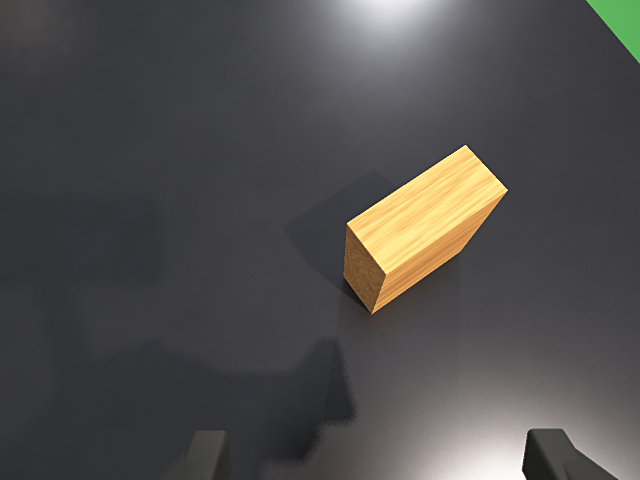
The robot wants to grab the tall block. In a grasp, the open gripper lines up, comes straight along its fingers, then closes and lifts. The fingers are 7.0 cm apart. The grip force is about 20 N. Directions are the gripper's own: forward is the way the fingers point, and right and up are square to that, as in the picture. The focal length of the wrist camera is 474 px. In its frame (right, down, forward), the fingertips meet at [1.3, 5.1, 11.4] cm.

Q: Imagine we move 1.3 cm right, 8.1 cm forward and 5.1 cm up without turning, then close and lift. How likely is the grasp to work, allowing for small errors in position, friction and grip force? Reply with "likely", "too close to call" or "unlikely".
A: unlikely

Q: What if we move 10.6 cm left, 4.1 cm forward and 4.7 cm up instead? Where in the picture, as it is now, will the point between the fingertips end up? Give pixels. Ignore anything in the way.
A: [3, 220]

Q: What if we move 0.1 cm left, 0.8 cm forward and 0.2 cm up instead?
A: [369, 421]

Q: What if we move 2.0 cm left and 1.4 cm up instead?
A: [289, 403]

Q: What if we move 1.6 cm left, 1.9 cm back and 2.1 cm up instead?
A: [300, 439]

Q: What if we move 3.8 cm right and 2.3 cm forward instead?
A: [503, 389]

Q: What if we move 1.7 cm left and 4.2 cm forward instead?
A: [312, 352]
